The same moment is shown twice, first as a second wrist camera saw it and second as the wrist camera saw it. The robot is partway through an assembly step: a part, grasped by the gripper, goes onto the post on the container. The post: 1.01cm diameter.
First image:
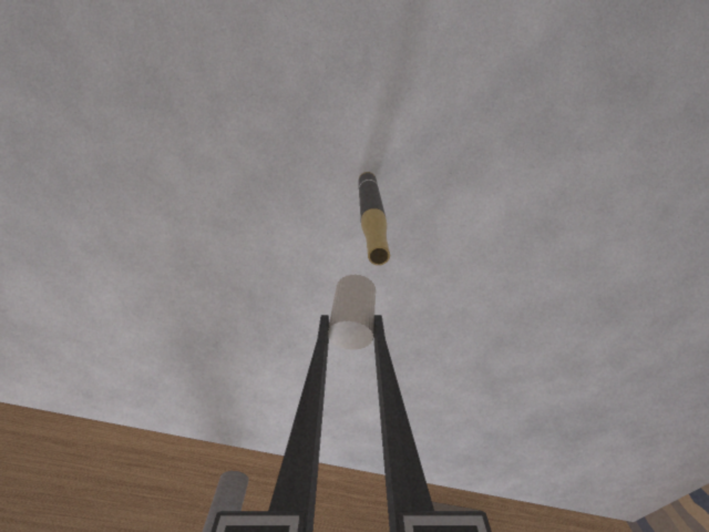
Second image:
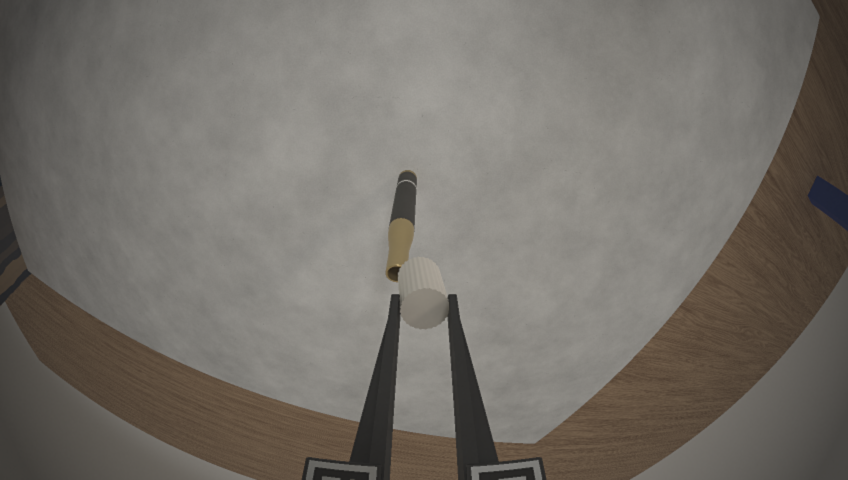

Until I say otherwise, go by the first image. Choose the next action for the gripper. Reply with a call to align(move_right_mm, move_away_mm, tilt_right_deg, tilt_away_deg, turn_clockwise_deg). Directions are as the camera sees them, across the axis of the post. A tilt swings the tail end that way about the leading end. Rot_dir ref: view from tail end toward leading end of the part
align(11.2, -7.8, 6, -9, 0)
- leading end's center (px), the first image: (355, 289)
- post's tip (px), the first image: (379, 256)
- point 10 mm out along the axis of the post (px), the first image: (380, 267)
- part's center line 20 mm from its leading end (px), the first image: (351, 326)
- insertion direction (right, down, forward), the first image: [0.00, -0.51, 0.86]
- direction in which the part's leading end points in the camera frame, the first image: [0.10, -0.64, 0.76]
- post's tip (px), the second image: (396, 273)
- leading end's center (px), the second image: (419, 275)
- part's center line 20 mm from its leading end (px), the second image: (423, 302)
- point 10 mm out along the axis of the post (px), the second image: (394, 288)
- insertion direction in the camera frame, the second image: [0.00, -0.52, 0.85]
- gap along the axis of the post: 12.9 mm
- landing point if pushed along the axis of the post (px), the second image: (419, 257)
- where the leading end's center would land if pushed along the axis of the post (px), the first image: (355, 272)
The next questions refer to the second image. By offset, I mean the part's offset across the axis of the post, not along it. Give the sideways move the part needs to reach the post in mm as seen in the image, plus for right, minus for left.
-9.6 mm
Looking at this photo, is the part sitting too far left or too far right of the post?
It's sitting too far right.
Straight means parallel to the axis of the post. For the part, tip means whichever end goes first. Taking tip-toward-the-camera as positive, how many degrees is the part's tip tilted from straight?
-9.7 degrees
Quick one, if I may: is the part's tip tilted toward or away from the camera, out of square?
Away
